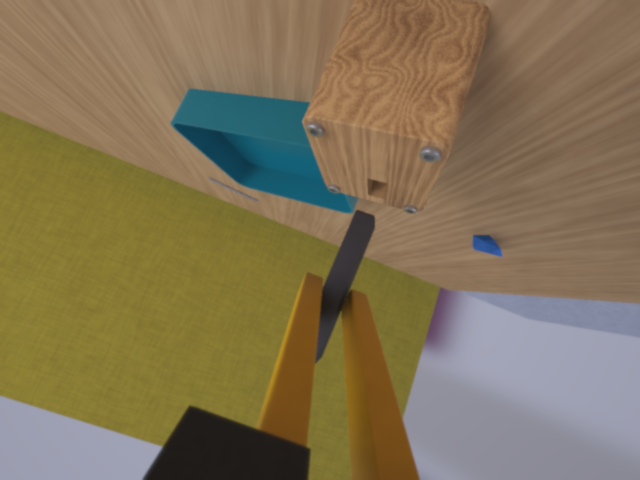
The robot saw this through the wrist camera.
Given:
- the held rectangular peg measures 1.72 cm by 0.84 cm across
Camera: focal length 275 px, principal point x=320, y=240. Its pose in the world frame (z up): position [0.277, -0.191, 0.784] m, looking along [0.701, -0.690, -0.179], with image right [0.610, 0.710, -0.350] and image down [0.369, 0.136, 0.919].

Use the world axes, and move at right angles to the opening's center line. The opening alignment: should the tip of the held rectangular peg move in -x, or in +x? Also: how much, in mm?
+x, 1 mm
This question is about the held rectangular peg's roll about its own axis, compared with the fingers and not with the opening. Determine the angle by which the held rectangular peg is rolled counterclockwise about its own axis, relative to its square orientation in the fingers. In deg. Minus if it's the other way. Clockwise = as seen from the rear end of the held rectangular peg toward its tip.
17
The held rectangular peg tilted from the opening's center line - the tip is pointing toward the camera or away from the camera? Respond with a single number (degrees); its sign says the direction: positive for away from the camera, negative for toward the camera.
-2
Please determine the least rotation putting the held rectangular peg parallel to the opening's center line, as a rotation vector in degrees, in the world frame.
[-3, 1, 0]
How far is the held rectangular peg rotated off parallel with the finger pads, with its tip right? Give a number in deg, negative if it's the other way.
3
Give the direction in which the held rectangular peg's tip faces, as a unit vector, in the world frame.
[0.01, 0.06, -1.00]
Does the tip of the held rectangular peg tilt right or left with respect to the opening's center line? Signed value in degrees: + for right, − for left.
3
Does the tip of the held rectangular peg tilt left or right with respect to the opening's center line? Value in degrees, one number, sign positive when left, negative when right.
-3
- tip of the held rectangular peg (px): x=366, y=218
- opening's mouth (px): x=377, y=189
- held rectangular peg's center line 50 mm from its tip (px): x=321, y=325
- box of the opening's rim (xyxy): [367, 178, 387, 199]
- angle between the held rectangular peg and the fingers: 69°
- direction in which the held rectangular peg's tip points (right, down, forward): [0.40, -0.91, 0.14]
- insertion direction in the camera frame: [0.35, -0.92, 0.18]
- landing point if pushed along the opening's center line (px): x=377, y=188
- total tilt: 4°
